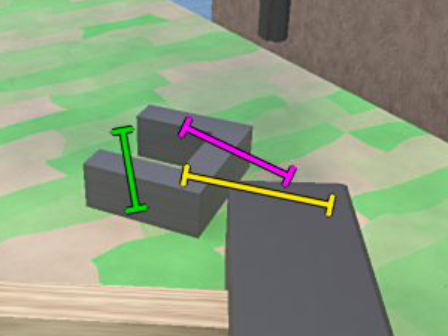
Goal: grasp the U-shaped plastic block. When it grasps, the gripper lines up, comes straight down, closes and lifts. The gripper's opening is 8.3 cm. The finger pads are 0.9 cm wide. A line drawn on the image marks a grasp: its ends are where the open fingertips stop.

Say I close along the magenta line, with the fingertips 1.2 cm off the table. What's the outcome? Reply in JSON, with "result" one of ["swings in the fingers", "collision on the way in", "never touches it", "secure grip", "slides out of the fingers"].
{"result": "slides out of the fingers"}
